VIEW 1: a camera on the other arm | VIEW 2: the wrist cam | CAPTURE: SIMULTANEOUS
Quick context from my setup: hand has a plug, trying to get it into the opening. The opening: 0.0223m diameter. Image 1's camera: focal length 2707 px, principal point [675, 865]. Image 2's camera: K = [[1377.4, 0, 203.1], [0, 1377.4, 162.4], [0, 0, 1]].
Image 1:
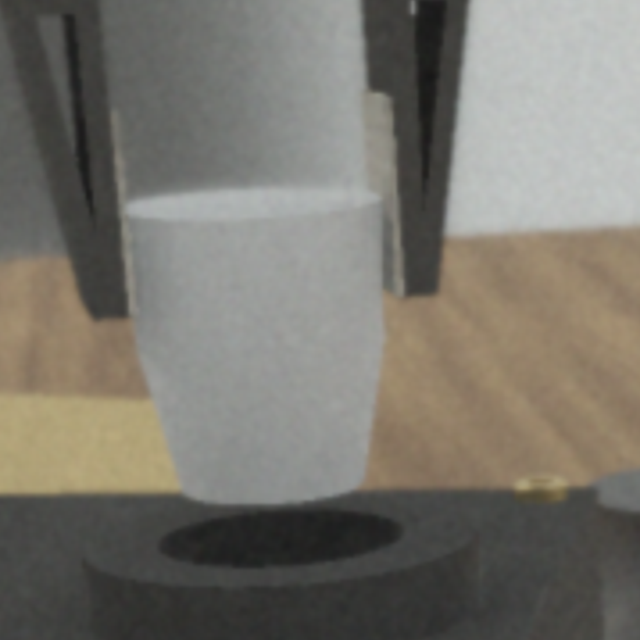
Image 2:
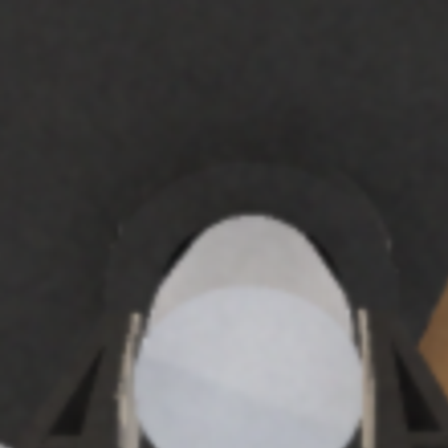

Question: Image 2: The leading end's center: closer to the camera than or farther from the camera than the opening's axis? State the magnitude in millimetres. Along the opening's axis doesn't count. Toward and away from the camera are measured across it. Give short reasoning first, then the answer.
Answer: Image 2: leading end at [252, 280], opening at [251, 300]
Image 1: leading end at [273, 484], opening at [281, 537]
Let g be the gap along the axis, d the offset away from image 2's camera, and s the offset to the right in image 2
s ≈ 0.1 mm
In image 2 it looks -2.3 mm out along the axis: 0.45 g + 0.89 d = -2.3
In image 1 it looks 4.8 mm out along the axis: 0.97 g - 0.23 d + 0.02 s = 4.8
Solving: g = 3.9 mm, d = -4.5 mm
Final answer: closer, 4.5 mm
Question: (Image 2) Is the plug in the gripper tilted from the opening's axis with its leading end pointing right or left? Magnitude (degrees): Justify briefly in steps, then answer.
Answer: Leading end at [252, 280]
20 mm back along its center line: [249, 365]
If it were straight, that would be at [249, 365]
The difference has a component of 0.0 px right
At about 9.69 px/mm, that's 0.0 / 9.69 = 0.0 mm
Its tail end leans asin(0.0 / 20) = 0° that way
Final answer: 0 degrees
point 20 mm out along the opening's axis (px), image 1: [263, 314]
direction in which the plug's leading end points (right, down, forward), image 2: [0.05, -0.36, 0.93]
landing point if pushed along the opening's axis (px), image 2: [252, 266]
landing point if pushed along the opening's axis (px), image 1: [276, 526]
